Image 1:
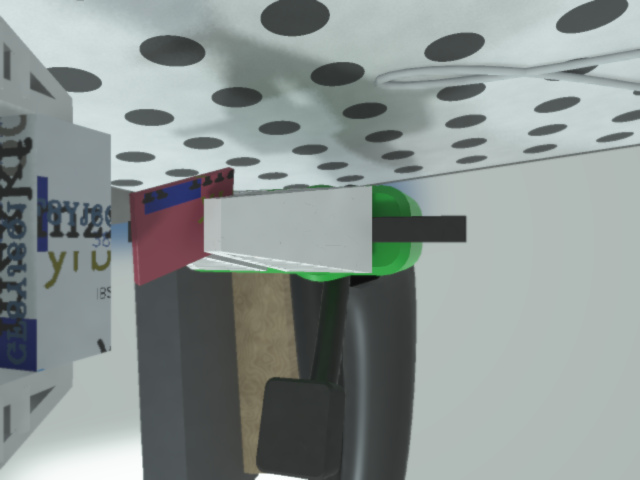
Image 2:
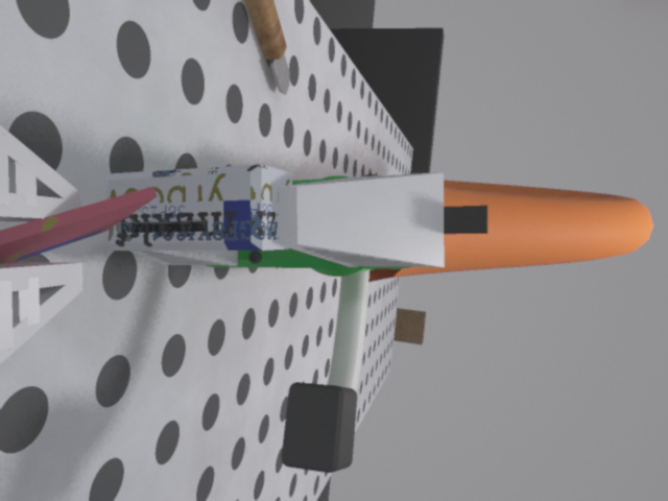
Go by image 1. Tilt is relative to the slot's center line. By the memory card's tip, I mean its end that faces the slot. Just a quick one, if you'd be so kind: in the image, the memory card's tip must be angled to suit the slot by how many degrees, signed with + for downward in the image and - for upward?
-18°

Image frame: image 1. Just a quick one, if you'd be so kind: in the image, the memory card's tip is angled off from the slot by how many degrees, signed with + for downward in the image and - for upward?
+18°

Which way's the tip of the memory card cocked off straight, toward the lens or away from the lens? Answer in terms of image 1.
Away

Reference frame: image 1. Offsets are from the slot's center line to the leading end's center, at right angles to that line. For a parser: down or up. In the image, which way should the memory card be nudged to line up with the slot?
up

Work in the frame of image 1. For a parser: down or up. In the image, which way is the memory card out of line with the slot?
down

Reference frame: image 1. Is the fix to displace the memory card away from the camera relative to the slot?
No

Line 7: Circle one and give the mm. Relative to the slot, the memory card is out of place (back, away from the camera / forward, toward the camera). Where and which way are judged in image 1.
Back, away from the camera, 2.9 mm

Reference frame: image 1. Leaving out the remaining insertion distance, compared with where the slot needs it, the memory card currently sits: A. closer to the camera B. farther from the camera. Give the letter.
B
